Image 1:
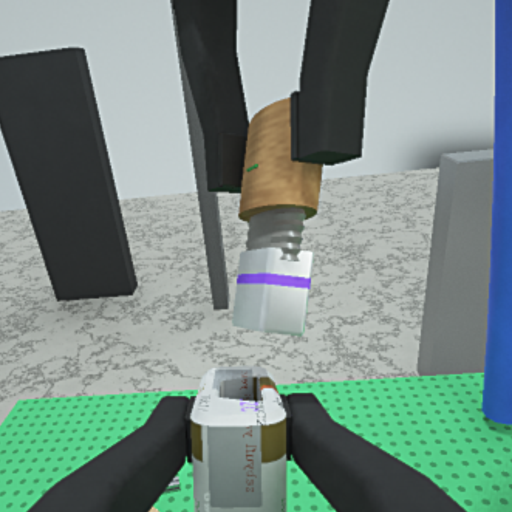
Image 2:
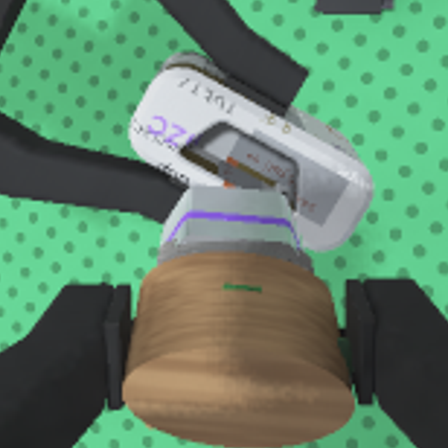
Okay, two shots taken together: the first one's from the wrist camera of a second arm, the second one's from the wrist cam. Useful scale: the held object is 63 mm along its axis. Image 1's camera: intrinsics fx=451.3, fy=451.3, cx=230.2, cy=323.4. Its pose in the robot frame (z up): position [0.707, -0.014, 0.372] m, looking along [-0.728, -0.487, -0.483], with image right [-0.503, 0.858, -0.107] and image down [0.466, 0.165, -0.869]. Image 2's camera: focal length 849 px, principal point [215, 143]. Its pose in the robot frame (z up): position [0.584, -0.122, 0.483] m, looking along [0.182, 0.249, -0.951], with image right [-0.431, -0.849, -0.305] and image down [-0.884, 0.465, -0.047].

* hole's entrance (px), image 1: [239, 386]
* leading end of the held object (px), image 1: [261, 330]
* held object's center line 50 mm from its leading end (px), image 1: [281, 164]
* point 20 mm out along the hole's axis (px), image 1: [238, 321]
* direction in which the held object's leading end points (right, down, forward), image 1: [-0.12, 0.99, 0.04]
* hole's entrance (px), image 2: [247, 164]
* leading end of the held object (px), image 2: [234, 210]
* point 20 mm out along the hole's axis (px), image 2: [249, 187]
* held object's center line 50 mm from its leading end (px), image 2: [237, 346]
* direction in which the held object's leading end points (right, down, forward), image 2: [0.01, -0.37, 0.93]
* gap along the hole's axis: 17.3 mm
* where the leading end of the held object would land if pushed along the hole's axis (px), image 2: [234, 189]
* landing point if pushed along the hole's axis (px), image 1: [262, 385]
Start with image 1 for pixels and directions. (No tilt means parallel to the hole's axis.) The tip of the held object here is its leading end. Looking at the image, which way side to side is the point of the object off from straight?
Left
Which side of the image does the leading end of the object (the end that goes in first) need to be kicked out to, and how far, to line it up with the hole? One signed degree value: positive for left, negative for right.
-8°
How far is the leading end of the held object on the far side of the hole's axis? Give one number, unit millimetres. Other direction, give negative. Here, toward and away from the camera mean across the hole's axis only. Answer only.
0.4
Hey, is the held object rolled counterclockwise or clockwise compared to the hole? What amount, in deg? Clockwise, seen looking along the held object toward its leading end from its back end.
counterclockwise, 24°
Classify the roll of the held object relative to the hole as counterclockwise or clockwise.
counterclockwise
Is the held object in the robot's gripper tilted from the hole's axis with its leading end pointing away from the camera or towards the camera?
towards
